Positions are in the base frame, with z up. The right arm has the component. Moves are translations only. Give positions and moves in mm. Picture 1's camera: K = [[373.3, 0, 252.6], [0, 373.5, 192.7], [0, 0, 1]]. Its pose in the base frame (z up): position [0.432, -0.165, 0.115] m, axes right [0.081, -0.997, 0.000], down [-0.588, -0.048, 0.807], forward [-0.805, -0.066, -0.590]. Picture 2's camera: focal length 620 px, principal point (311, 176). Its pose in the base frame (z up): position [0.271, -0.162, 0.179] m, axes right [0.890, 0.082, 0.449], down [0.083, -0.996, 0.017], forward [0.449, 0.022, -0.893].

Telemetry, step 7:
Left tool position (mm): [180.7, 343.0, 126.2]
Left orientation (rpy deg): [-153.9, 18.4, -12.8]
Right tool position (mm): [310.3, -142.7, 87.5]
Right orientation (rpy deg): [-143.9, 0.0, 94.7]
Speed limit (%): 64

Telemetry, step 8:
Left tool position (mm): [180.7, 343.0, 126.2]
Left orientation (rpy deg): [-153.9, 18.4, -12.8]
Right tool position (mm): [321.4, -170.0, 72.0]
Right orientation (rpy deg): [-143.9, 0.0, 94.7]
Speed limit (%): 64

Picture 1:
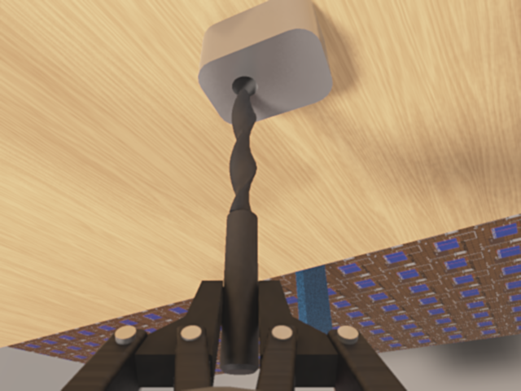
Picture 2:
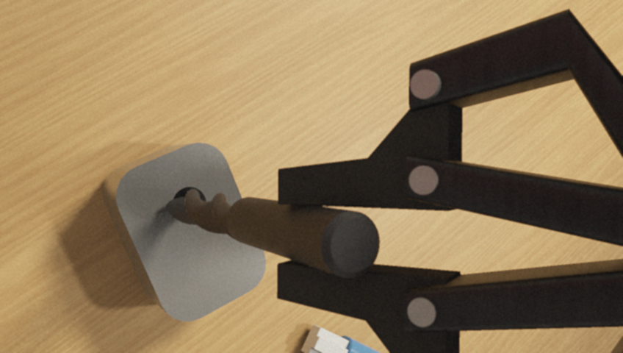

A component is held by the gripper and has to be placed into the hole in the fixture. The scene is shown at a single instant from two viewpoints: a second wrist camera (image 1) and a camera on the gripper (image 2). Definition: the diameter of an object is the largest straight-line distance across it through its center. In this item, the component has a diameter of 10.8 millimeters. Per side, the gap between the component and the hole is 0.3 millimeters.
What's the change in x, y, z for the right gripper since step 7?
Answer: [11.1, -27.3, -15.5]

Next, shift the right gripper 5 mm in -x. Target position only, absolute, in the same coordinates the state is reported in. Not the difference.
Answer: [316.4, -170.0, 72.0]

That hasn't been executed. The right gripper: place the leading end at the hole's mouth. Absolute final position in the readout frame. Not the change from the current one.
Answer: [324.7, -169.8, 68.5]
